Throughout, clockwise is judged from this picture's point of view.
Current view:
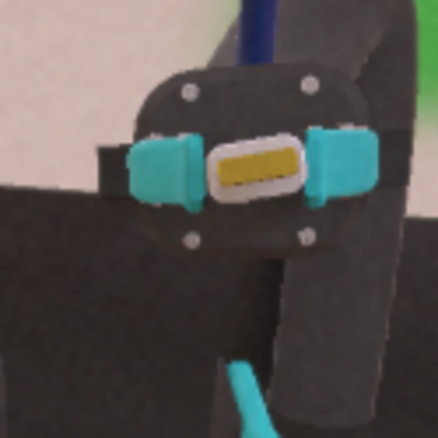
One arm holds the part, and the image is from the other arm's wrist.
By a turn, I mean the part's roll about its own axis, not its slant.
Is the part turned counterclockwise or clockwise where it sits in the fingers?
counterclockwise

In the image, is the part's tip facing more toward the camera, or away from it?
toward
